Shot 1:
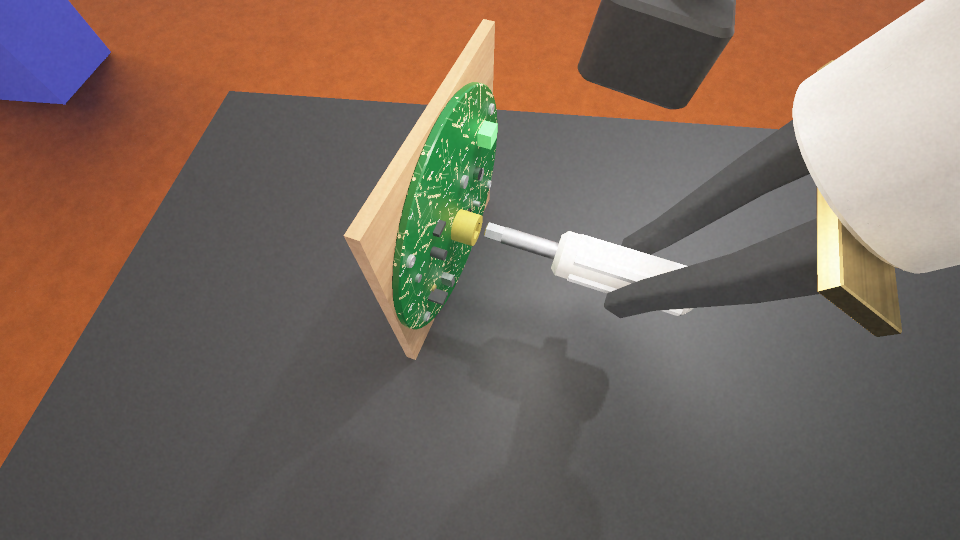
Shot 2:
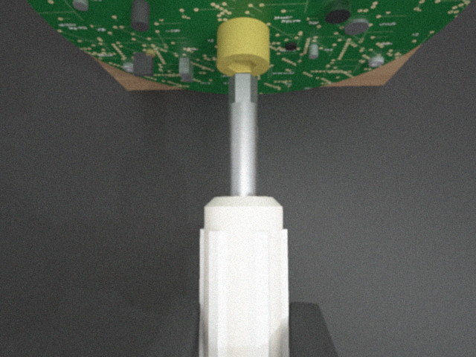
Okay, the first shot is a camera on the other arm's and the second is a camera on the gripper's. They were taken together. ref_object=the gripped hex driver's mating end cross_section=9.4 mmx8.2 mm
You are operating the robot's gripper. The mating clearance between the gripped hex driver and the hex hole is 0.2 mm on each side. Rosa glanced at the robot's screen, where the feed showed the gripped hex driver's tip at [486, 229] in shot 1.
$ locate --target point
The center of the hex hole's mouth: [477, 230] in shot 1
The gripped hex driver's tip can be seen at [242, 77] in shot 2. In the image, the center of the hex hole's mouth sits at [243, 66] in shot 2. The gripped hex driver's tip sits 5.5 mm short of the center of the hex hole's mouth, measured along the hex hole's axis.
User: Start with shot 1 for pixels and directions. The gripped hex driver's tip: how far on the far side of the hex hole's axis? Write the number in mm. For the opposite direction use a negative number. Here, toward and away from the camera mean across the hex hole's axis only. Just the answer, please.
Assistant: -3.1
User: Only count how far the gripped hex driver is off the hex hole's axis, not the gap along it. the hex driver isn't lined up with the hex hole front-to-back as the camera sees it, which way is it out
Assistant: forward, toward the camera
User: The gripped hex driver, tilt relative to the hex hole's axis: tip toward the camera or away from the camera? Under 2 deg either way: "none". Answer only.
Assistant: none
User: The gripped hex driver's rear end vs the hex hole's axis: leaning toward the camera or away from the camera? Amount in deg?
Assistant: 1 deg away
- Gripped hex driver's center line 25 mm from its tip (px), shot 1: [529, 243]
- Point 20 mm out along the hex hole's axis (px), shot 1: [510, 241]
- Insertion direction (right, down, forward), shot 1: [-0.94, -0.31, 0.17]
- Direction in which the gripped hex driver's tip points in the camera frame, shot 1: [-0.94, -0.31, 0.15]
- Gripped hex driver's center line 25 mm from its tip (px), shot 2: [243, 151]
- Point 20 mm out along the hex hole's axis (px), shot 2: [242, 122]
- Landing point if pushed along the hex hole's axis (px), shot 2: [242, 61]
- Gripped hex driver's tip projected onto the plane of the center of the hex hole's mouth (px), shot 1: [477, 226]
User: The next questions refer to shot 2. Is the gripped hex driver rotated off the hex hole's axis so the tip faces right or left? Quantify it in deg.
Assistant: 0 deg
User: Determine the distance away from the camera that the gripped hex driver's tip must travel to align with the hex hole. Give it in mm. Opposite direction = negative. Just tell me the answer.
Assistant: 3.8
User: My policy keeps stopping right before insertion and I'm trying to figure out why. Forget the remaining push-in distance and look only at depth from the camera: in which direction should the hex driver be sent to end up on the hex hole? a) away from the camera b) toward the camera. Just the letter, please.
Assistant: a
